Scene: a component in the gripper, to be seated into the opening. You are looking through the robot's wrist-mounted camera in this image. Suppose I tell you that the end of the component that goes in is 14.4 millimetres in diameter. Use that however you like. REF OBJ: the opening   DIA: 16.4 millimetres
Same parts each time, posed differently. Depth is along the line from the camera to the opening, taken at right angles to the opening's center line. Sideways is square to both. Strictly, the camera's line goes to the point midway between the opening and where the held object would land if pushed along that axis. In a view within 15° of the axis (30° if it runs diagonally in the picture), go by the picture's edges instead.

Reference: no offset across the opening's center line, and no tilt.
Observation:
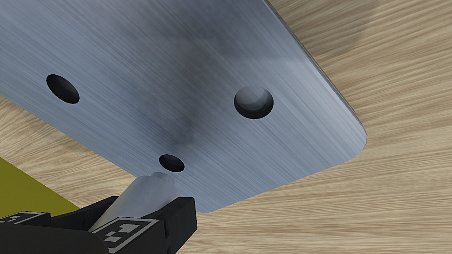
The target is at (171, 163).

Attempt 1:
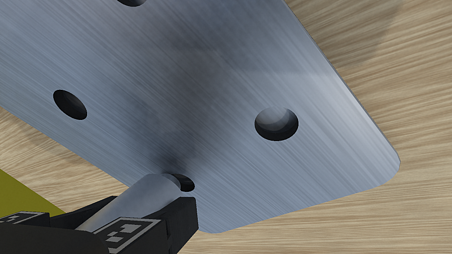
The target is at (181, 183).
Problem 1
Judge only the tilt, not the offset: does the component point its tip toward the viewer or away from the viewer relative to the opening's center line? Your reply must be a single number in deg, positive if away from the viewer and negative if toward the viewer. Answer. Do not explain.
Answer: 3.0

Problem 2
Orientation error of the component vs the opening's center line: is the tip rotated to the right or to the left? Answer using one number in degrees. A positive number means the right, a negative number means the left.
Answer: 8.4

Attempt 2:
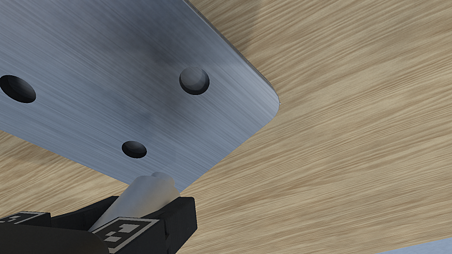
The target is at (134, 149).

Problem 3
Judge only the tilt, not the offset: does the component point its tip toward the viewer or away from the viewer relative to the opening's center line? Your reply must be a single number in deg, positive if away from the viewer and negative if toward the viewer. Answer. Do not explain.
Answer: -9.1

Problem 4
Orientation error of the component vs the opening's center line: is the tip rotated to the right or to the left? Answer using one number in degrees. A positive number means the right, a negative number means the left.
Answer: 10.3

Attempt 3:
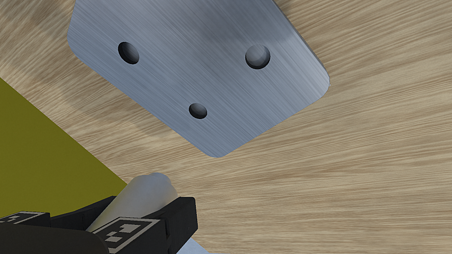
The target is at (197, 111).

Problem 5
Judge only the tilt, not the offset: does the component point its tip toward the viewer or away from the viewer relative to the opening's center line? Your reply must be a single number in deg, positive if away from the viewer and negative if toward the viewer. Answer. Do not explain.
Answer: 5.6

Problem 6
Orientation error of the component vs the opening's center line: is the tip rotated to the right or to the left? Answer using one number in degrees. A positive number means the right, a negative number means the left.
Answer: -1.5

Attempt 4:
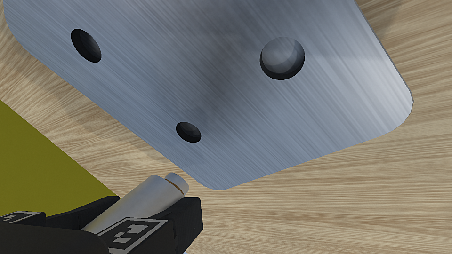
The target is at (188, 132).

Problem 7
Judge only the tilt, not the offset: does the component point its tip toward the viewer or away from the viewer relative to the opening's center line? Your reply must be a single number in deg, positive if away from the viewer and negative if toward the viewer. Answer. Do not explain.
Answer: -9.2

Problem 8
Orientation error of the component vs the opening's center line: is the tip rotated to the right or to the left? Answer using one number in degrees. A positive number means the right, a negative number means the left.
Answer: 10.3

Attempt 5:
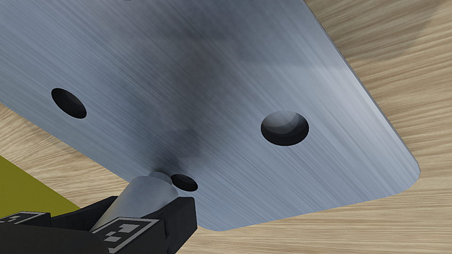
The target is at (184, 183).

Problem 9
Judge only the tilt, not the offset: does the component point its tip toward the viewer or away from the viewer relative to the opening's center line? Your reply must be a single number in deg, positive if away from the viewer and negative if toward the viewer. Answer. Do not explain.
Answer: 2.5

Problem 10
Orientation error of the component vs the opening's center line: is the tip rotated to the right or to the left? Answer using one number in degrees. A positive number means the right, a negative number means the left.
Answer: -4.9

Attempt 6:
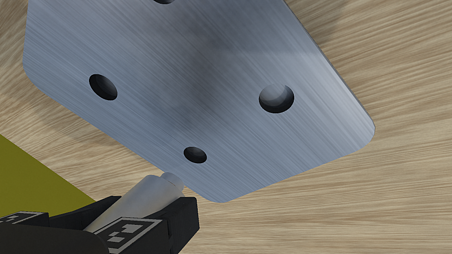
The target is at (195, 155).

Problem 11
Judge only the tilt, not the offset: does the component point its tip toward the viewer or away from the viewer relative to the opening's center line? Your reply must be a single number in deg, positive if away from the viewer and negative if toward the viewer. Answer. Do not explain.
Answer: -5.8

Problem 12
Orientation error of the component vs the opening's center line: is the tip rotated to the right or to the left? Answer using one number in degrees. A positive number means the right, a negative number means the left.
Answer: 10.4

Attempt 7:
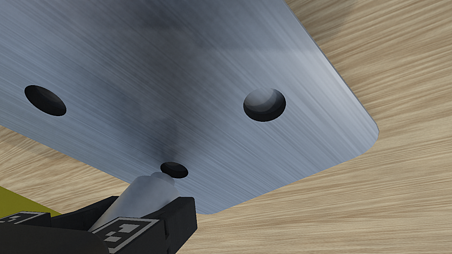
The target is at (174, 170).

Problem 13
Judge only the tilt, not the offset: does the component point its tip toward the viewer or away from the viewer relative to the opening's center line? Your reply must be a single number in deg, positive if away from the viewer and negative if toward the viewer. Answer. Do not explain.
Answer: 0.6

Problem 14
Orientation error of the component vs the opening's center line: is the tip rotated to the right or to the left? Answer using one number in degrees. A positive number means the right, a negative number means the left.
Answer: 6.3
